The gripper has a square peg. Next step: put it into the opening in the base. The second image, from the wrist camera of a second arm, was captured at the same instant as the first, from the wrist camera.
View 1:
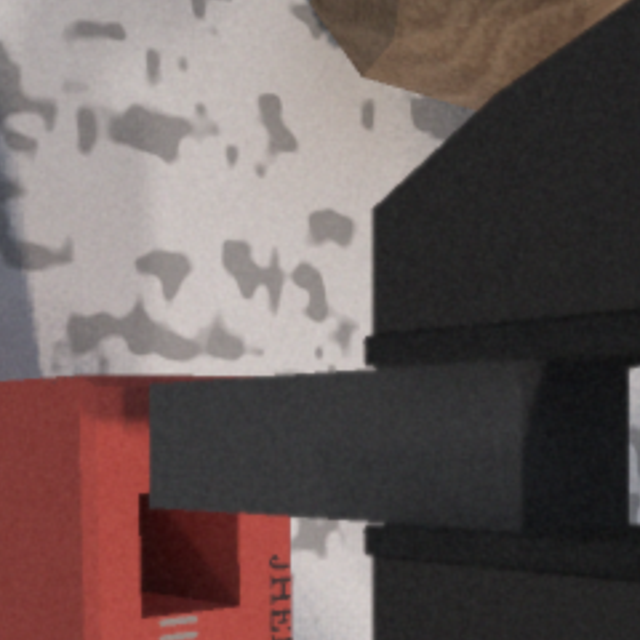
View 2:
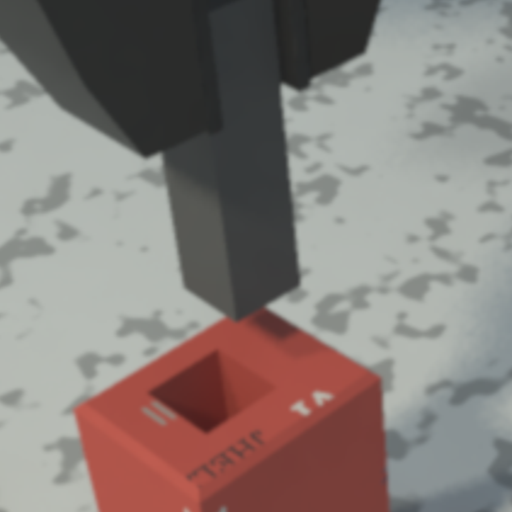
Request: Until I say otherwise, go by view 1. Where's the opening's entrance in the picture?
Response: [190, 551]
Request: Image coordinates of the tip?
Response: [199, 445]
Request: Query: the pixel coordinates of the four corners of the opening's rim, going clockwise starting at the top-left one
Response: [138, 493], [237, 487], [240, 606], [141, 618]
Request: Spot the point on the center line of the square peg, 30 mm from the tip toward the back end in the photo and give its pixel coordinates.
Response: [474, 445]
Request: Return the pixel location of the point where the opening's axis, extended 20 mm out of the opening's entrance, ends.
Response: [342, 567]
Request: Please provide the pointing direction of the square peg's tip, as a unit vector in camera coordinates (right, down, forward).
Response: [-0.58, 0.00, 0.81]
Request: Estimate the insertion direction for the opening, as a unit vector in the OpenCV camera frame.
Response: [-0.58, 0.00, 0.81]
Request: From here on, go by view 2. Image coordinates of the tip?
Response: [242, 286]
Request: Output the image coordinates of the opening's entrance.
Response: [212, 390]
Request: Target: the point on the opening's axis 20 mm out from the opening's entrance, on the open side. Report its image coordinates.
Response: [189, 251]
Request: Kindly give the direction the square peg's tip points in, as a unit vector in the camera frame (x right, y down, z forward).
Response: [0.02, 0.77, 0.64]
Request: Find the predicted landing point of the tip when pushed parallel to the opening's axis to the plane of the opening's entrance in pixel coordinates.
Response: [249, 336]
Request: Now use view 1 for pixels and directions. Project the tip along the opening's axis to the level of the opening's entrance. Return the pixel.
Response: [147, 445]
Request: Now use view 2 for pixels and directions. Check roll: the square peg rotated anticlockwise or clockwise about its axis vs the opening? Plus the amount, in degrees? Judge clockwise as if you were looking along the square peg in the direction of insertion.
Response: clockwise, 2°
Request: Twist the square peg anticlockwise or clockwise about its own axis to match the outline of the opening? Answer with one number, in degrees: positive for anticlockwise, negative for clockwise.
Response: 2
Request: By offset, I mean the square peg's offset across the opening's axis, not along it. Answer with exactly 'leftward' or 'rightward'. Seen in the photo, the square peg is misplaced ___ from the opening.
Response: rightward
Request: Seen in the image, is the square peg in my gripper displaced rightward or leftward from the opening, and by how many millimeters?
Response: Rightward, 5.3 mm
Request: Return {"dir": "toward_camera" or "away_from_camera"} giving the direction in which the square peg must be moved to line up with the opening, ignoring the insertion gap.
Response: {"dir": "toward_camera"}
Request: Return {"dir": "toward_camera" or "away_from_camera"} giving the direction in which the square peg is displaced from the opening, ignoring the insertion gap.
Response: {"dir": "away_from_camera"}
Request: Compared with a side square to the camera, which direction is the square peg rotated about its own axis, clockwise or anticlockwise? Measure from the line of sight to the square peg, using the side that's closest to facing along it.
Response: anticlockwise
